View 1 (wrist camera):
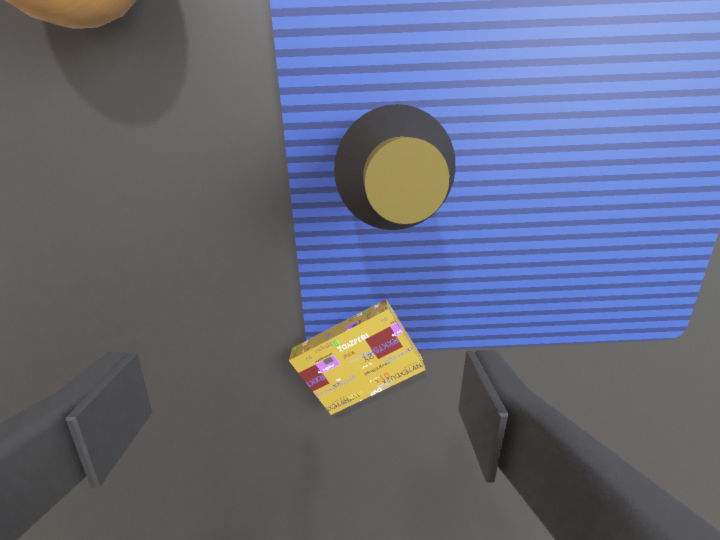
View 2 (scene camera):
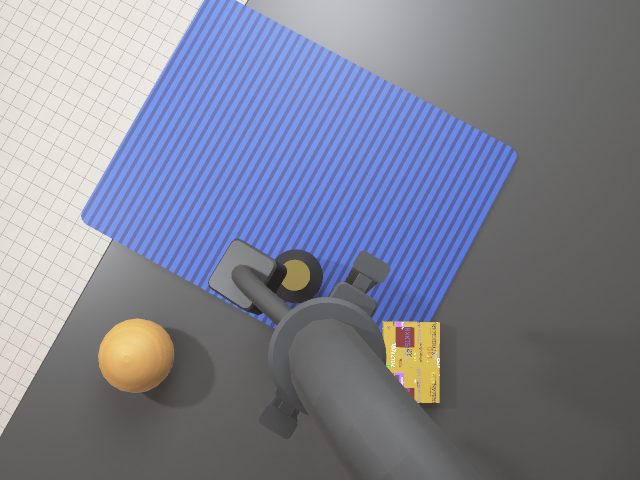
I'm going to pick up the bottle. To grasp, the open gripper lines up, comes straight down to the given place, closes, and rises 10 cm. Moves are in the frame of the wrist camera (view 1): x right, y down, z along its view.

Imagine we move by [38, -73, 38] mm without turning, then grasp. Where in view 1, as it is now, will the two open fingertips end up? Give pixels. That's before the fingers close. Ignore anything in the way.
[303, 162] and [532, 164]

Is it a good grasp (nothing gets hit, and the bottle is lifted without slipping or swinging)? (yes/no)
yes

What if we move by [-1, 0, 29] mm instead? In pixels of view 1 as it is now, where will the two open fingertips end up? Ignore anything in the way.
[191, 357] and [436, 356]

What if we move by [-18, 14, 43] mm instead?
[164, 383] and [387, 381]

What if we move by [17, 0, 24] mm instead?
[236, 361] and [490, 359]

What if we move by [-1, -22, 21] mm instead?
[180, 297] and [441, 296]

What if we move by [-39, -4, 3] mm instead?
[18, 365] and [326, 363]

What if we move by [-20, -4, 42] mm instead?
[158, 341] and [383, 340]

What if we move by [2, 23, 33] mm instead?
[203, 417] and [441, 415]

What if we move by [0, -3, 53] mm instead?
[219, 338] and [427, 337]
